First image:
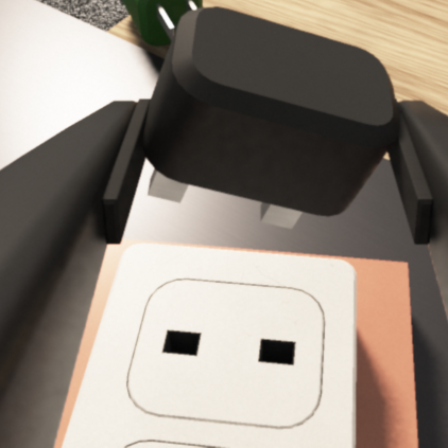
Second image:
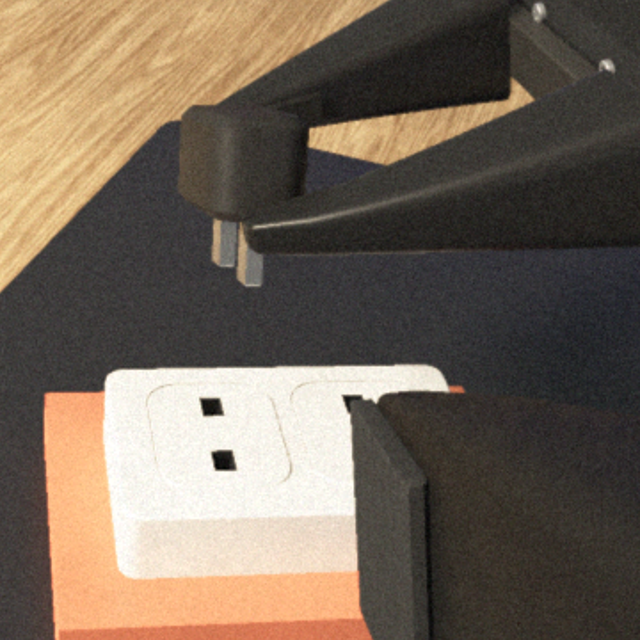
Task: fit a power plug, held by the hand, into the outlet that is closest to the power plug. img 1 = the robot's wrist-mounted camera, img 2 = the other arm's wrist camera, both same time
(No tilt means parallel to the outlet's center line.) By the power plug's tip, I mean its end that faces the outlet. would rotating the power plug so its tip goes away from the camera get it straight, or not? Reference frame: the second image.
yes

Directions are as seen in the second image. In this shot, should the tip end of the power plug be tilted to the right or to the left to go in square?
It should be tilted to the left.

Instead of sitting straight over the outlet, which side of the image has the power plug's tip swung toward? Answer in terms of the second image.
Right

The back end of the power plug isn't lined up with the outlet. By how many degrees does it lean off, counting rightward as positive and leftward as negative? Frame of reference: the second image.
-3.7°
